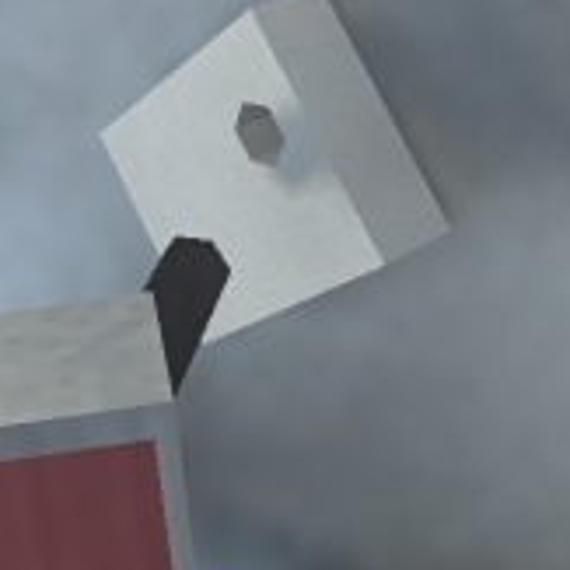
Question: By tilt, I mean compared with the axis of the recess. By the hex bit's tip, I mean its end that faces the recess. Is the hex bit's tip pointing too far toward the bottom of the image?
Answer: No

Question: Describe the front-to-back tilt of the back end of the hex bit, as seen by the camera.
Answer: Leaning toward the camera

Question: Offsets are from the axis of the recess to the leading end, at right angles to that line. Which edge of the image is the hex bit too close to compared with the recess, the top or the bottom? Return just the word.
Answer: bottom

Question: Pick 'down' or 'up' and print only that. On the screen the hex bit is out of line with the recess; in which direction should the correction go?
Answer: up

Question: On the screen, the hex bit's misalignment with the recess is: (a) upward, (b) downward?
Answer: (b) downward

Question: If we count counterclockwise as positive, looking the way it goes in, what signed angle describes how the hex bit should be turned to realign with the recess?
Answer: 12°

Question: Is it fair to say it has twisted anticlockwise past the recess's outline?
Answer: No
